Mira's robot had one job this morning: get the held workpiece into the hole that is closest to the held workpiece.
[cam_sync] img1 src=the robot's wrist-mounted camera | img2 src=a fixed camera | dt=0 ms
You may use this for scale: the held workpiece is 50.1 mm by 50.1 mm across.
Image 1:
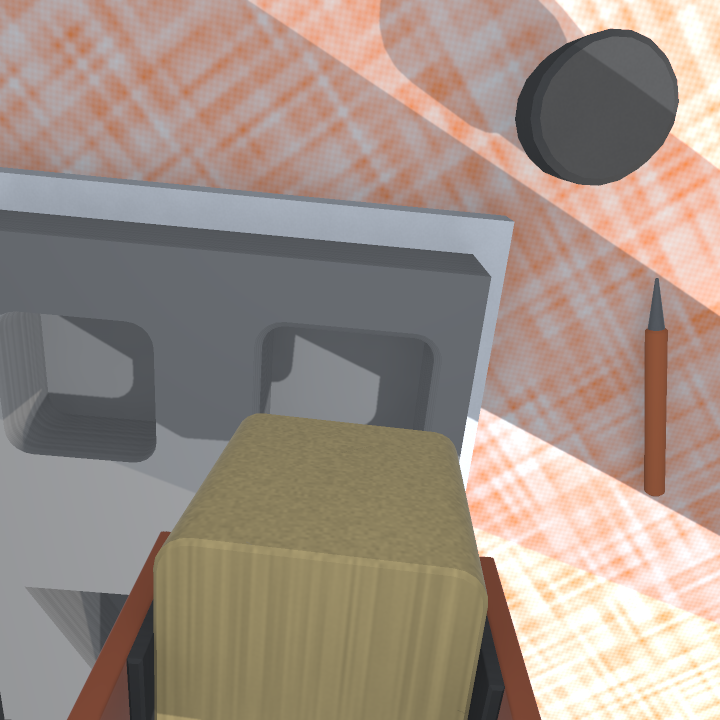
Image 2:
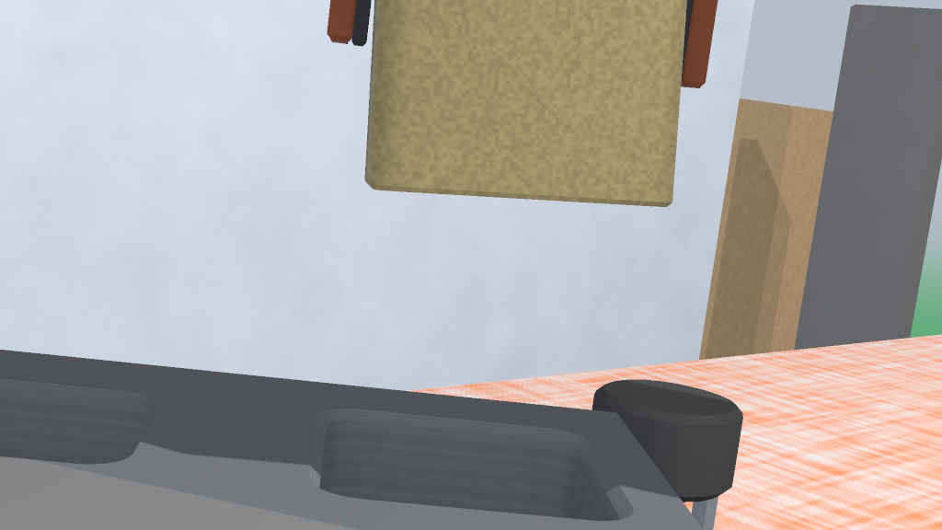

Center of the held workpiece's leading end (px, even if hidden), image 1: (339, 519)
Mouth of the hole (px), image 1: (342, 413)
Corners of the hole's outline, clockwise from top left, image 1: (261, 326), (437, 342), (415, 492), (256, 478)
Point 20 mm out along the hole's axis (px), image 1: (340, 445)
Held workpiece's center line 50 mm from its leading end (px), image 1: (310, 687)
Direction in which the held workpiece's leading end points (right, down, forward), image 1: [0.06, -0.28, 0.96]
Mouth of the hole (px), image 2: (463, 458)
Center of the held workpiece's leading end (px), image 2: (506, 195)
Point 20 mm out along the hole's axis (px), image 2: (477, 354)
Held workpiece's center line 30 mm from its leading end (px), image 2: (517, 24)
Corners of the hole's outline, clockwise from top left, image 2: (326, 408), (578, 433), (629, 520), (319, 491)
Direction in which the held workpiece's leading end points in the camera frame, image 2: [-0.06, 1.00, 0.07]
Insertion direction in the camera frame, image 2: [-0.13, 0.98, 0.14]
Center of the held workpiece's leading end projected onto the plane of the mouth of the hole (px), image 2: (471, 464)
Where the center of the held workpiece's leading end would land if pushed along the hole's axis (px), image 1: (345, 422)
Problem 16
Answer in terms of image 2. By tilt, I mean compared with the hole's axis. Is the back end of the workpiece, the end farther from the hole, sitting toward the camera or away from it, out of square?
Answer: Away from it
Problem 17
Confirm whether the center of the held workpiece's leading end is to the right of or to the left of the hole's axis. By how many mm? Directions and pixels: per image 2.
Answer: Right, 2 mm
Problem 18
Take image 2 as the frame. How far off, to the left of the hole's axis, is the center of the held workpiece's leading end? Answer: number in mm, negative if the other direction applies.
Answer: -2
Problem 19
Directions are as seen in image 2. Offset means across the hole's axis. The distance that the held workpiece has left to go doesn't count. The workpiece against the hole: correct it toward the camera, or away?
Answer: away
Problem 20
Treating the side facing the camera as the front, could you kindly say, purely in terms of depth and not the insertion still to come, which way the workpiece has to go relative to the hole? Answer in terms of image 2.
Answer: Toward the back
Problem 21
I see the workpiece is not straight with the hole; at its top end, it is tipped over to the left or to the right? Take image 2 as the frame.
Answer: It is tipped to the left.
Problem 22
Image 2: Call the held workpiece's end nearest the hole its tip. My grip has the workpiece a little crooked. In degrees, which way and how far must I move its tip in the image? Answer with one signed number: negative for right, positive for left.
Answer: 4°
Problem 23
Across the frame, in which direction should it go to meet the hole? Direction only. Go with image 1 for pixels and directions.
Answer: left
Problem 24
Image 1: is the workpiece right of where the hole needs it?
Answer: yes
